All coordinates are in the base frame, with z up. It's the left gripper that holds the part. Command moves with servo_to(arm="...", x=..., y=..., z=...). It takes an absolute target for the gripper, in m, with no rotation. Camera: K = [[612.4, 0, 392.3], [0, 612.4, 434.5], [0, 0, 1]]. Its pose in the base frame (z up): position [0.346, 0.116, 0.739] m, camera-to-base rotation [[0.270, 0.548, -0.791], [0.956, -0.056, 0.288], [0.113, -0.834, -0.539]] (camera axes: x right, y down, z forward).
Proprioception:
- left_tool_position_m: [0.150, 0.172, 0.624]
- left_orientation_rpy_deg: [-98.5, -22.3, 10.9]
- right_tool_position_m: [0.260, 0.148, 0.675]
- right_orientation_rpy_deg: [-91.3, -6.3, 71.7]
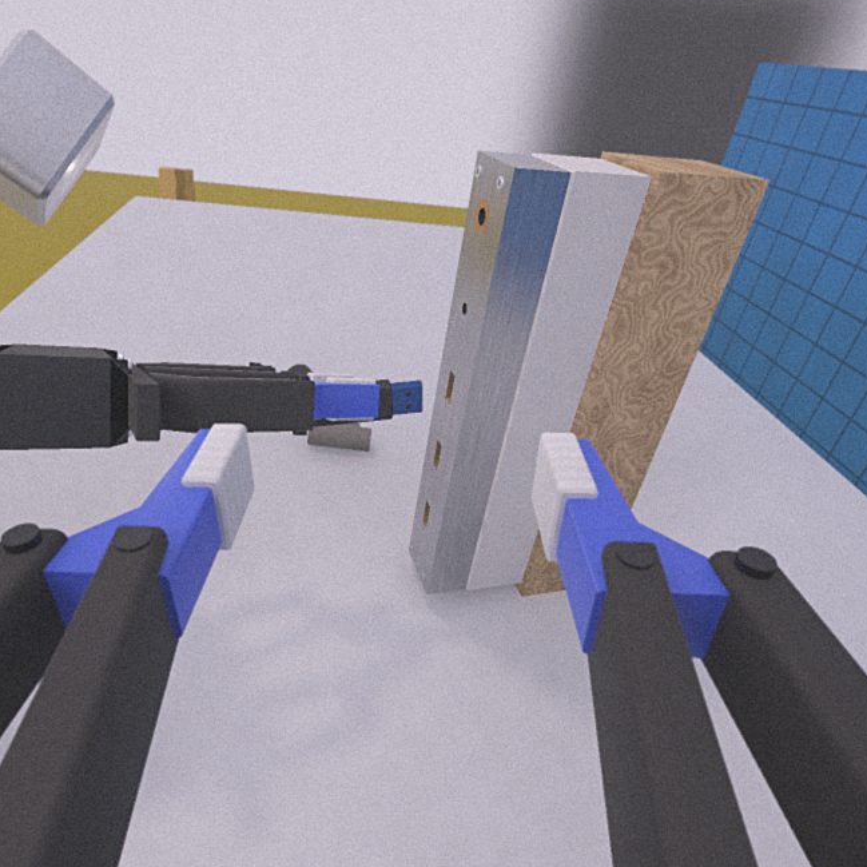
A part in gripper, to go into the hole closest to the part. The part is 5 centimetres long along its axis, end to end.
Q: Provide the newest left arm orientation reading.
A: [-98.5, -22.3, 10.9]
